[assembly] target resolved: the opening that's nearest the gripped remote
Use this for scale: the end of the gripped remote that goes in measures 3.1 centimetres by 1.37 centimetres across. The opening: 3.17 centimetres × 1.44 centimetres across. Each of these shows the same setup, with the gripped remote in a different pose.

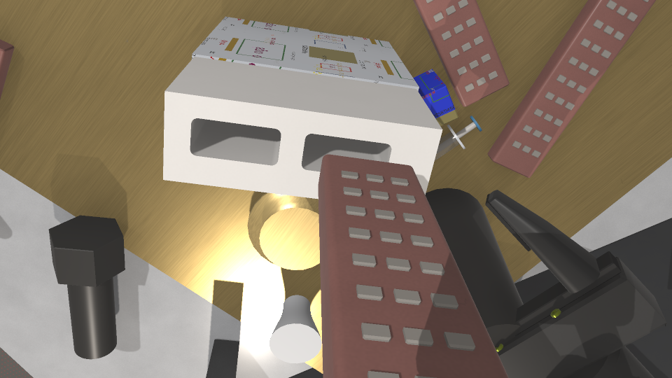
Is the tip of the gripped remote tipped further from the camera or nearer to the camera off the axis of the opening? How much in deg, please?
2° further

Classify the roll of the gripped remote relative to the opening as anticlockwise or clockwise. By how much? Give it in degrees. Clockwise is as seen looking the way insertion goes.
0°

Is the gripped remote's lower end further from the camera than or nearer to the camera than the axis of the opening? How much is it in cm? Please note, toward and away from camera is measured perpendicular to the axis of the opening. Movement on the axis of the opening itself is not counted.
0.18 cm further

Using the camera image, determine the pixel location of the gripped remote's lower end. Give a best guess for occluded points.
[365, 177]

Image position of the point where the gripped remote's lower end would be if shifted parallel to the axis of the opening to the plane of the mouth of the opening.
[361, 158]

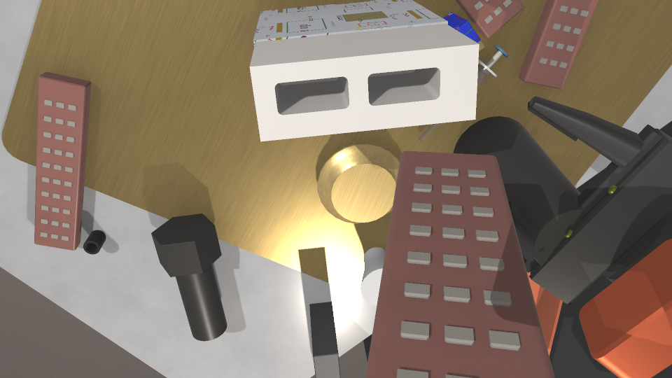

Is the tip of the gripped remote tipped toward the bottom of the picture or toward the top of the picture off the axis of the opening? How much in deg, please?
1° down

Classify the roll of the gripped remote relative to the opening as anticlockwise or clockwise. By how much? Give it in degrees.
4° clockwise

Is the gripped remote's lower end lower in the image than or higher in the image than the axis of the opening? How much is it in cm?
1.00 cm lower

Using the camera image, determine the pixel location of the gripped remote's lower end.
[446, 171]

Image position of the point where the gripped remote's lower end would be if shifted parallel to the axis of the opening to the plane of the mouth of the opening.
[405, 108]

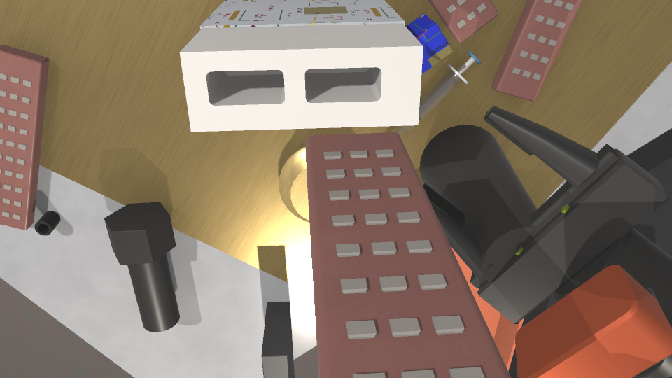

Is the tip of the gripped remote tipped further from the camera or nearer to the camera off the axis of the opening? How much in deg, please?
2° nearer

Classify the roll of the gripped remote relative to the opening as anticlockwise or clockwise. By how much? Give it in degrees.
0°

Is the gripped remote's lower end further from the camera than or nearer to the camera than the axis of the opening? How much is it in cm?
0.68 cm further

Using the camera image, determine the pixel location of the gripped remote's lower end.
[352, 152]

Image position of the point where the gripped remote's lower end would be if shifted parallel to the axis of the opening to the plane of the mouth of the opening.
[342, 101]

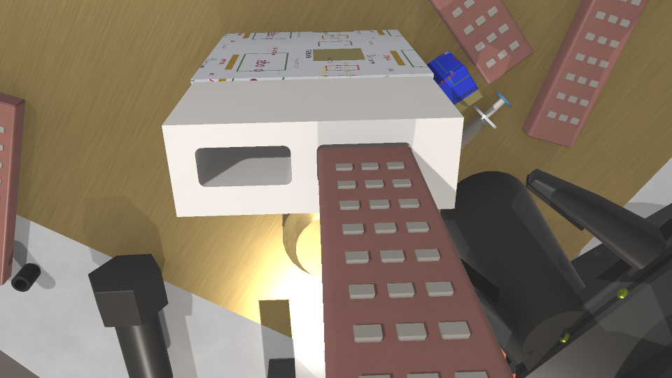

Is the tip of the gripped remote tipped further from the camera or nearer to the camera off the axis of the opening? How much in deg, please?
0°

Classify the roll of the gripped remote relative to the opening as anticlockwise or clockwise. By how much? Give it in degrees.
0°

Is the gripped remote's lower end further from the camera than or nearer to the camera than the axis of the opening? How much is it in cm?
0.00 cm

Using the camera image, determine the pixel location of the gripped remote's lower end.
[364, 164]

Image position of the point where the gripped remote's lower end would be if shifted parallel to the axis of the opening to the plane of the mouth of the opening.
[363, 163]

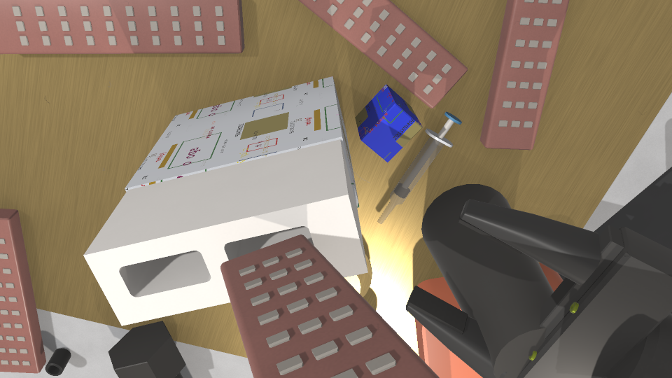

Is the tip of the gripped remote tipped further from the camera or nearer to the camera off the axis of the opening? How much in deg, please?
18° further

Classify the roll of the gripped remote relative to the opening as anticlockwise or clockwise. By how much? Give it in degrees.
0°

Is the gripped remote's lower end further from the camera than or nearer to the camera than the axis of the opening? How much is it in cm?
0.01 cm nearer

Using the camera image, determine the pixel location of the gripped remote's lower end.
[267, 265]

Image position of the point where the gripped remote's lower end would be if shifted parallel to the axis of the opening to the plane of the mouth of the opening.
[269, 250]
